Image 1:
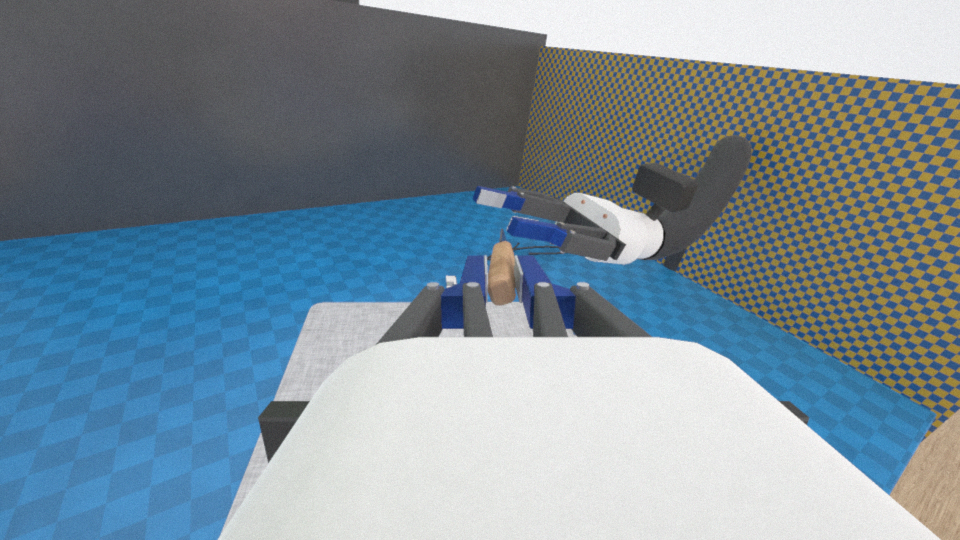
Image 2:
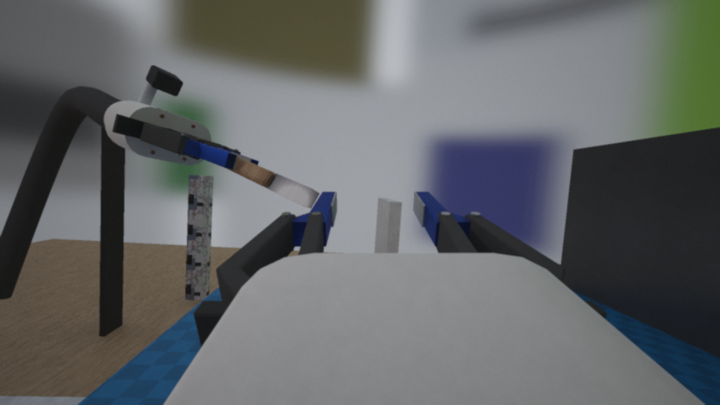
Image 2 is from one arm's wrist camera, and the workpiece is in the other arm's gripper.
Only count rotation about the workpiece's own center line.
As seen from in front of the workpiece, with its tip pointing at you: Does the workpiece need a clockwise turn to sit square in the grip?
No
